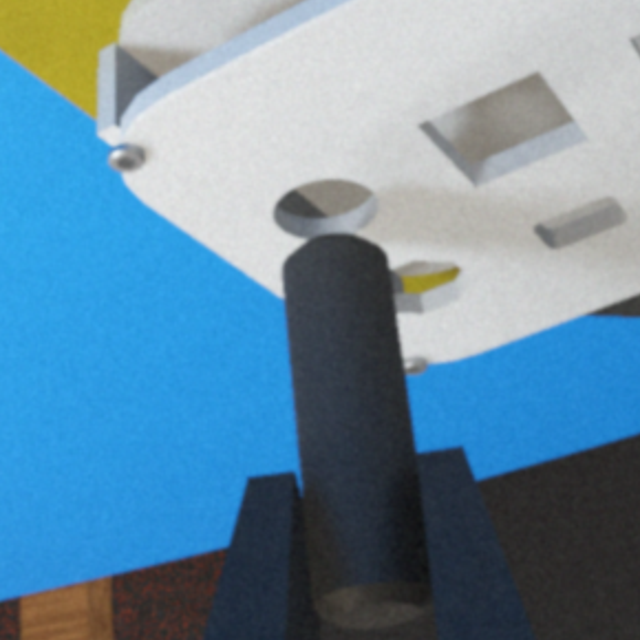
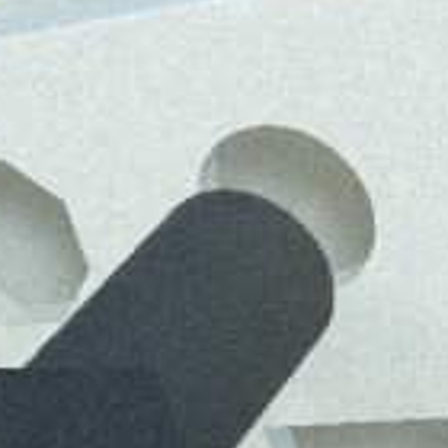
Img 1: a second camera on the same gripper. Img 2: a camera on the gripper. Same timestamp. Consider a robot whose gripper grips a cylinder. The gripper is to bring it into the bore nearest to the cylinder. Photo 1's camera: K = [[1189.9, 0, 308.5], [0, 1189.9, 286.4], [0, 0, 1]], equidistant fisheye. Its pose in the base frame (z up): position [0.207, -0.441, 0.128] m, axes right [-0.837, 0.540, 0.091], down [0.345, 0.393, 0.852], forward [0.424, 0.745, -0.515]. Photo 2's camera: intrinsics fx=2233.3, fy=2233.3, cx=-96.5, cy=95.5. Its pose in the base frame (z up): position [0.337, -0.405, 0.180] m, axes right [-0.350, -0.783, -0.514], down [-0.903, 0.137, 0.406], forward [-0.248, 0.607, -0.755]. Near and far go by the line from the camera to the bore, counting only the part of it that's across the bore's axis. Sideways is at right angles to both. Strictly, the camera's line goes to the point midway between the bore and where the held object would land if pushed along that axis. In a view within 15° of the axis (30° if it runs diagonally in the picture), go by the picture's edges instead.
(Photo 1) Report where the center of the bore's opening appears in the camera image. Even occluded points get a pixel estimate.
(326, 210)

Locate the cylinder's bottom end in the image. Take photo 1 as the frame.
(333, 254)

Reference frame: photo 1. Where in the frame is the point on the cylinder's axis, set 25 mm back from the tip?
(353, 418)

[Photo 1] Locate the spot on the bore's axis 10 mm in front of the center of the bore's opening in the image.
(333, 270)

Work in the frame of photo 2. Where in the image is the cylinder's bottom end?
(253, 264)

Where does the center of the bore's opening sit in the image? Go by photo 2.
(284, 211)

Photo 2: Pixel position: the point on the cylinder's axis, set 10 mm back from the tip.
(200, 326)

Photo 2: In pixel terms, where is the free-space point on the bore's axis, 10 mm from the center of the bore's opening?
(234, 268)

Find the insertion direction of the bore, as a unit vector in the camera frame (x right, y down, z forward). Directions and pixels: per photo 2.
[0.51, -0.41, 0.76]

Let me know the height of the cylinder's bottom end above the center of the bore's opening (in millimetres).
8 mm

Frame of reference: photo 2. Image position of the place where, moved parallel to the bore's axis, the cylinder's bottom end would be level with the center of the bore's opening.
(293, 218)

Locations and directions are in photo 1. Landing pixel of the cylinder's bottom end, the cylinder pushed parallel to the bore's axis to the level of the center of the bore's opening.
(327, 207)

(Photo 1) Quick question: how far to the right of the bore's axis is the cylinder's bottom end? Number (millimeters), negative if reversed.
0

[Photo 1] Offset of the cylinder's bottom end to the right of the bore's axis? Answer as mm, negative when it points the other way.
0
